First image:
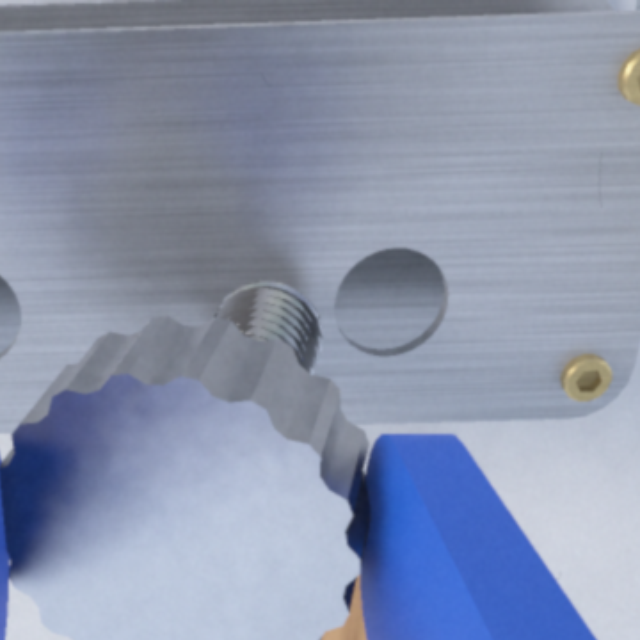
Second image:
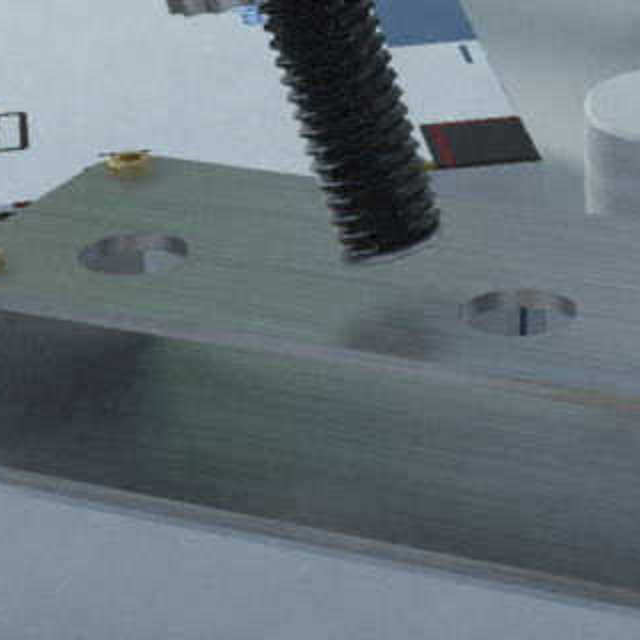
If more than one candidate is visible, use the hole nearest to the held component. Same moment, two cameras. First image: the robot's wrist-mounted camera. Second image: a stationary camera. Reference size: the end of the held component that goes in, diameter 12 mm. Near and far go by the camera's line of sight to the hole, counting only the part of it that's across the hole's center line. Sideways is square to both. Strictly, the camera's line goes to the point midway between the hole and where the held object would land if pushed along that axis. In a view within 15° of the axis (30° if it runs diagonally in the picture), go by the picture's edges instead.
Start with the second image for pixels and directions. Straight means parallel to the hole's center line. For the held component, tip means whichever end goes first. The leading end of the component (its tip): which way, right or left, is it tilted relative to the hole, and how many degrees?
Right, 15°

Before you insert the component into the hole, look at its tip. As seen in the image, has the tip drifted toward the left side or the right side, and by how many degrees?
The right side, 15 degrees
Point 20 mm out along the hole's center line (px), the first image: (431, 380)
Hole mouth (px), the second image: (517, 312)
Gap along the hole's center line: 5.6 mm
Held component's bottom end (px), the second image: (393, 246)
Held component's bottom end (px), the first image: (269, 332)

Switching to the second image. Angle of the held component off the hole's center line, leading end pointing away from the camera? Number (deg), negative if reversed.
-6

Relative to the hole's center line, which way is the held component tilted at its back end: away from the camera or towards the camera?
Away

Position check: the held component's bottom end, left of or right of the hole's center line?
Left

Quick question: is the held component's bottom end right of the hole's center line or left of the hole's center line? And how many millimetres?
Left, 12.7 mm
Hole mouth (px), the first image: (391, 303)
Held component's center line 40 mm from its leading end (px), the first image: (171, 539)
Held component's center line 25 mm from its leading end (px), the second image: (320, 20)
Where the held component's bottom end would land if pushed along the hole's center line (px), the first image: (264, 312)
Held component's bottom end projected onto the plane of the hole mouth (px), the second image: (395, 296)

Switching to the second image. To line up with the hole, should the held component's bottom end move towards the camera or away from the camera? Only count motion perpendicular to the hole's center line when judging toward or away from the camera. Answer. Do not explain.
Towards

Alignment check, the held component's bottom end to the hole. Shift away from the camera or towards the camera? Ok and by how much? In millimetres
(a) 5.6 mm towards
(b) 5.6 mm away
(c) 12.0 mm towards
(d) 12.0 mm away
a
